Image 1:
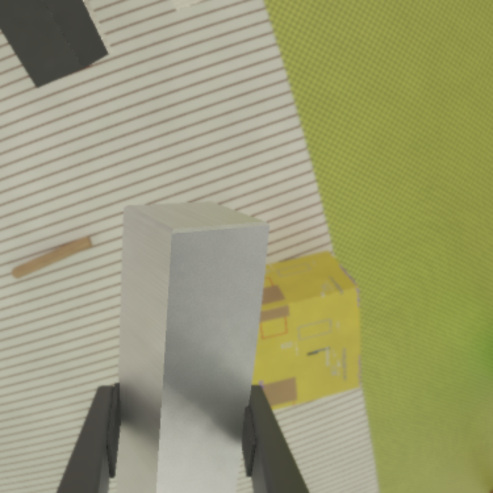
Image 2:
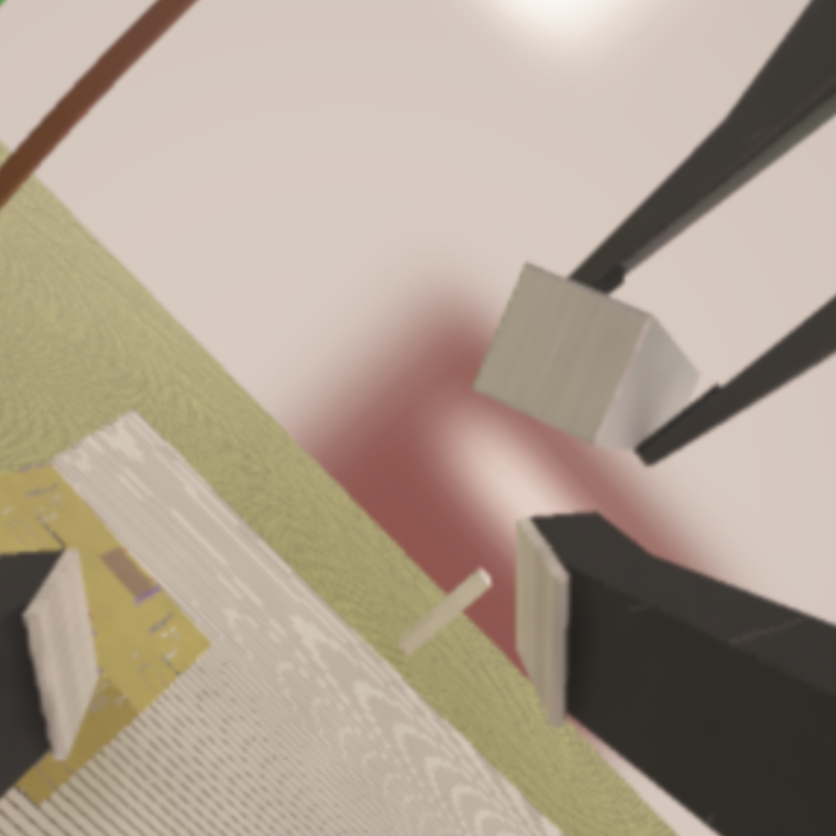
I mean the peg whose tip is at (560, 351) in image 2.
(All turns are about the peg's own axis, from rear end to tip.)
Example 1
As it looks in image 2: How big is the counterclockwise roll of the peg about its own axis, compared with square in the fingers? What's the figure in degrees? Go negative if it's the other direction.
28
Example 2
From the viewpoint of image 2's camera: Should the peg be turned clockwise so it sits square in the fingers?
Yes
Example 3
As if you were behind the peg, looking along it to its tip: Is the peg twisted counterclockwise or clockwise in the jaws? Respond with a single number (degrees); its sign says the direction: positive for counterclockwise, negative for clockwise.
-28
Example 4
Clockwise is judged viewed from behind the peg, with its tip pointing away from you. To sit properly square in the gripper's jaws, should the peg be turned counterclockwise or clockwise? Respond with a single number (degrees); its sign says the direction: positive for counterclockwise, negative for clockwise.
28
